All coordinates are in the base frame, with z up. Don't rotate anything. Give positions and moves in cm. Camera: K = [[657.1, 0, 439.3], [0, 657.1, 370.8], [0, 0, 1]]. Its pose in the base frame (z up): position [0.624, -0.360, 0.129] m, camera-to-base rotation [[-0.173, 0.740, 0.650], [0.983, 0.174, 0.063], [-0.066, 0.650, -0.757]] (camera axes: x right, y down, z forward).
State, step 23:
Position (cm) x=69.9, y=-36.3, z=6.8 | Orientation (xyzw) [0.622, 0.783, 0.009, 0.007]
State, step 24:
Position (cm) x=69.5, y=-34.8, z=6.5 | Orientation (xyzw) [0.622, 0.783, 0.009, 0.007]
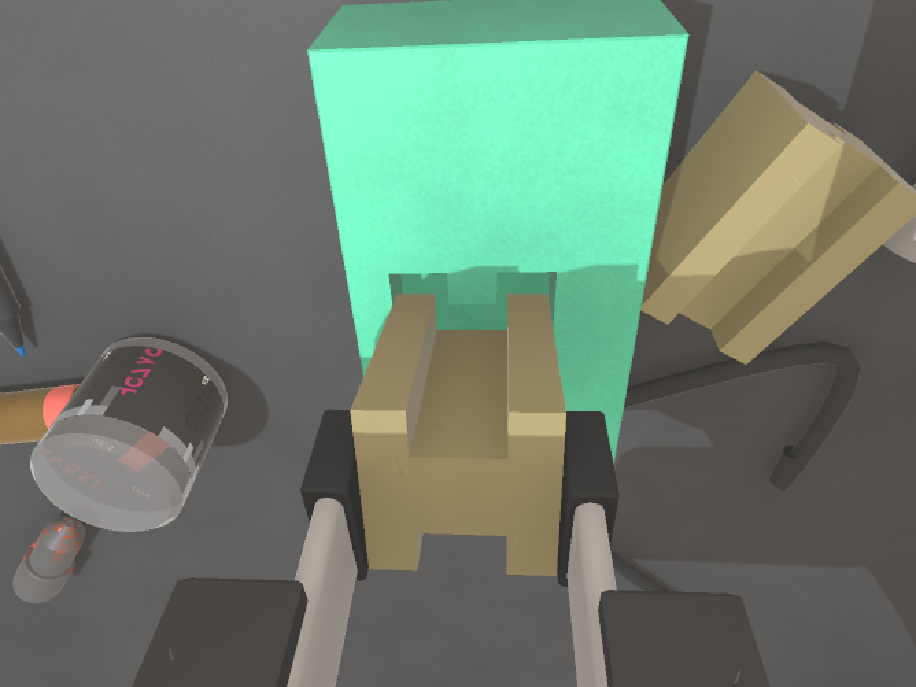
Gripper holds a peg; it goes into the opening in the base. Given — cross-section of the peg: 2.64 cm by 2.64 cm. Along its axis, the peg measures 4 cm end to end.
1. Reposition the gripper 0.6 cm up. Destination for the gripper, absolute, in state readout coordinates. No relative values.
x=69.5, y=-34.8, z=7.1
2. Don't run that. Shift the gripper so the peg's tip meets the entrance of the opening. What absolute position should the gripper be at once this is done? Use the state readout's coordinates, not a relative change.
x=69.6, y=-34.8, z=5.8
